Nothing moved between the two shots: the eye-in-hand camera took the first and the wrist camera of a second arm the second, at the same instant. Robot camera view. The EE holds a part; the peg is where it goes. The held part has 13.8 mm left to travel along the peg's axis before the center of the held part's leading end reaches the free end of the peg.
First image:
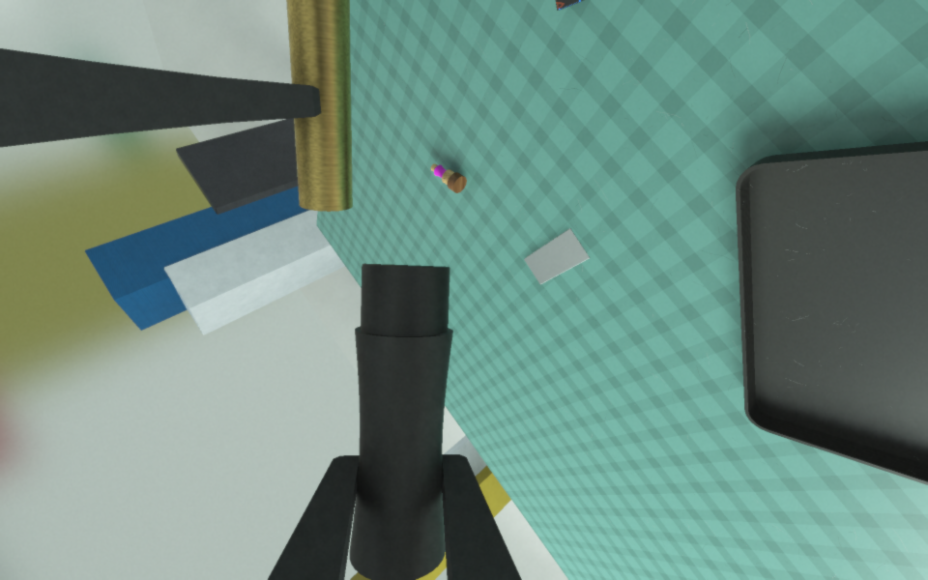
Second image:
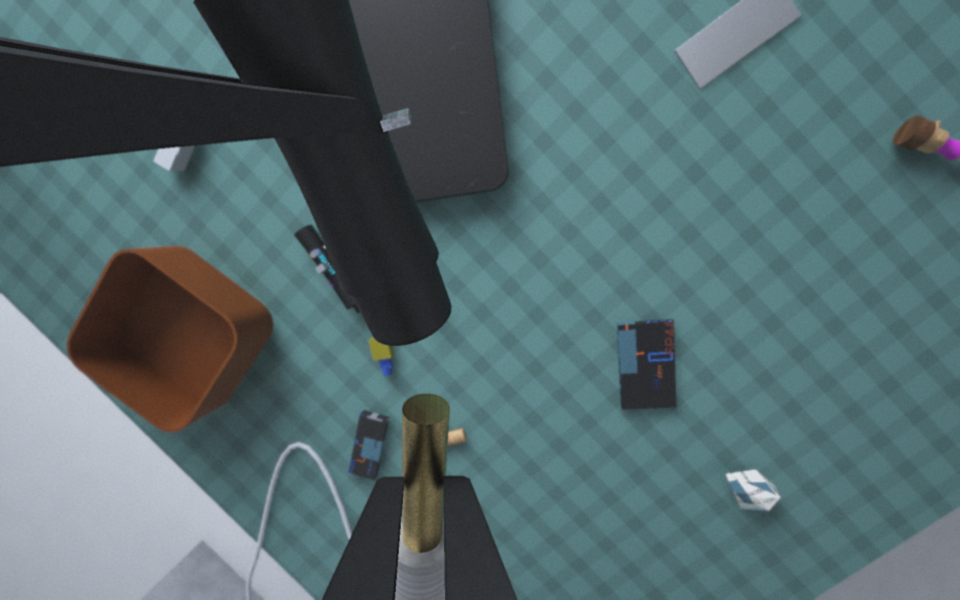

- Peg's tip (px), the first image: [326, 205]
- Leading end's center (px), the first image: [406, 265]
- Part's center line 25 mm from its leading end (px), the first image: [403, 370]
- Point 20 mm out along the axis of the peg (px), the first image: [329, 291]
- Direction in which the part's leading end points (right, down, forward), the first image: [0.04, -1.00, -0.05]
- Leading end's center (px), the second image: [411, 317]
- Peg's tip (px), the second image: [426, 408]
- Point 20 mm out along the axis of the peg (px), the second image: [428, 331]
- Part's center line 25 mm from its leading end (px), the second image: [373, 227]
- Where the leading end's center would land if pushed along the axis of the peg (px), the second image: [411, 364]
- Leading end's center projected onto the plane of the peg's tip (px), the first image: [408, 207]

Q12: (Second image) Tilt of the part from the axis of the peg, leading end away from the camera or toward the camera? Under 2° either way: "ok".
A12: Away

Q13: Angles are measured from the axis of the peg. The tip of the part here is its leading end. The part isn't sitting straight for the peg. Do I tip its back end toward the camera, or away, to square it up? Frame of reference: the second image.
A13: Away

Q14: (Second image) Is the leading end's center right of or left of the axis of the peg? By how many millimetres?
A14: 4 mm left

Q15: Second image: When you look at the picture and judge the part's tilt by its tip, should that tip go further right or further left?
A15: The tip should go further left.

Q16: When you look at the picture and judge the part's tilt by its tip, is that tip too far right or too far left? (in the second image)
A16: The tip is too far right.

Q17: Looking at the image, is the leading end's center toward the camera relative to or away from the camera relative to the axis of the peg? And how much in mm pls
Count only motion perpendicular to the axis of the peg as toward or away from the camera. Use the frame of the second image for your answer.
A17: 17 mm away
